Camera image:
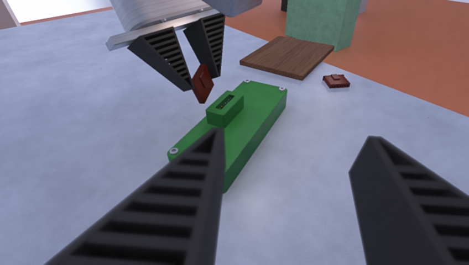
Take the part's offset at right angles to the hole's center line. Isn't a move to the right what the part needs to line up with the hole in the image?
Yes
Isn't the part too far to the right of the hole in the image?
No
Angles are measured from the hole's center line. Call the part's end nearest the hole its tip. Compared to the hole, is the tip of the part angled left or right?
Right.
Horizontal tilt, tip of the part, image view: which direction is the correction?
Left
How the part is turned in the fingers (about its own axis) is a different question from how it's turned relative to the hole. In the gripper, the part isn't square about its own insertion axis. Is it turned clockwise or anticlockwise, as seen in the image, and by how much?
anticlockwise, 24°
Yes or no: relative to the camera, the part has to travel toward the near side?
Yes
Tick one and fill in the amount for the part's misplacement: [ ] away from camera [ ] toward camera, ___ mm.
Away from camera, 9.4 mm
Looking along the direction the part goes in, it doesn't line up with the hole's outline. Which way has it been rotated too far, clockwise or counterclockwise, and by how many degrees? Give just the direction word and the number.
counterclockwise 8
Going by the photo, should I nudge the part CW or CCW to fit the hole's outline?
Nudge it 8° CW.
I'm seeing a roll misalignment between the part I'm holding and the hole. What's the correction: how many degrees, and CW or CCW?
8° CW
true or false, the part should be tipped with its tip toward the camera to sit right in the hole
true
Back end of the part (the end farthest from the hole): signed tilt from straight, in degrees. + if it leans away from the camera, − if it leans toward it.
-11°
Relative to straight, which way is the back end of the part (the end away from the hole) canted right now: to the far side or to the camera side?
Camera side
